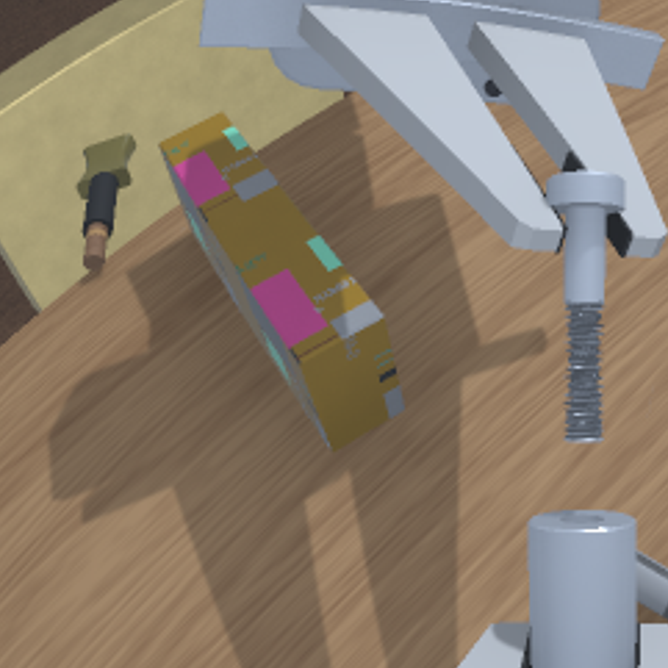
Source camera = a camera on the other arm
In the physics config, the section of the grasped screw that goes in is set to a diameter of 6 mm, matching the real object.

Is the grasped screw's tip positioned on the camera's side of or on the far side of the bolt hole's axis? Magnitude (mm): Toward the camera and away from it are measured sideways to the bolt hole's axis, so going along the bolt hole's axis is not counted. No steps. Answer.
1.6 mm to the far side
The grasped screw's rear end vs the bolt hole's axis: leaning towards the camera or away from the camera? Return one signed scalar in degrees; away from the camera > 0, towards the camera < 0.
0
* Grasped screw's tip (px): (584, 440)
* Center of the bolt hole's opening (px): (582, 518)
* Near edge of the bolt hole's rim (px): (582, 523)
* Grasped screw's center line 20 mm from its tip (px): (584, 303)
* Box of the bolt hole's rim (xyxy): [559, 514, 604, 523]
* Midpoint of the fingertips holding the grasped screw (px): (595, 243)
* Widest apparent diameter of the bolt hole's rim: 45 px
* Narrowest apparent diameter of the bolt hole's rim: 8 px
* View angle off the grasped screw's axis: 84°
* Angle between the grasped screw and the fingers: 51°
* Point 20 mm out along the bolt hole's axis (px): (581, 381)
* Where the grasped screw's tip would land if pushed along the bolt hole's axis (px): (584, 516)
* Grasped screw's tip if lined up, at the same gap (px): (581, 441)
